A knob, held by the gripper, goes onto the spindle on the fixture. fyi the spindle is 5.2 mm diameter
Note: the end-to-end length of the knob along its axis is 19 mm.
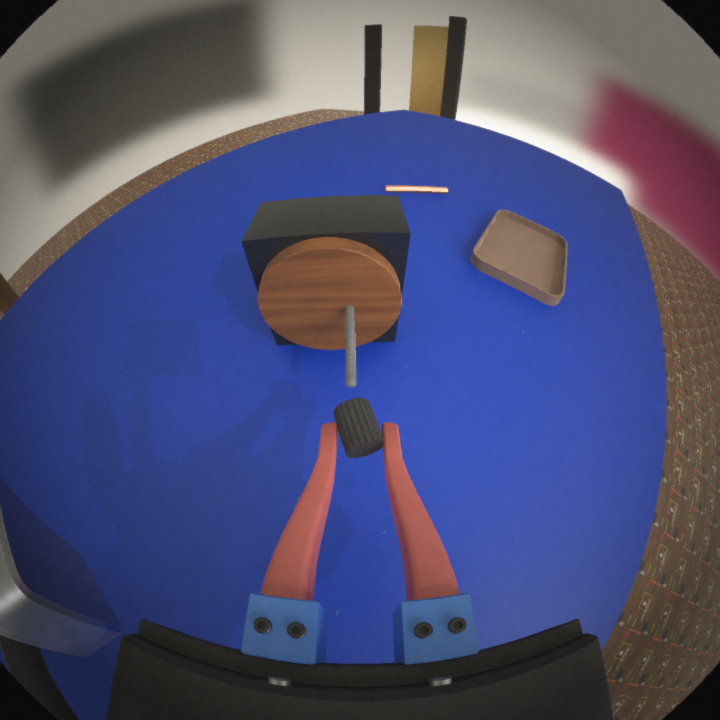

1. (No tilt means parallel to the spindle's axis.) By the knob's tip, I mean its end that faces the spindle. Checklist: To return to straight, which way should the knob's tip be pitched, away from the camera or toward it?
The tip should be pitched 5° toward the camera.
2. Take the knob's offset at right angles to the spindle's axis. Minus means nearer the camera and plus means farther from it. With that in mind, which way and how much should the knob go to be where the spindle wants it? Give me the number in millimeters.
+6.0 mm
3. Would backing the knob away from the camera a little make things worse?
No
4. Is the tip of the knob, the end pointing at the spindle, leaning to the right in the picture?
No
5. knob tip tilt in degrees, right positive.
-16
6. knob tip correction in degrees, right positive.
16
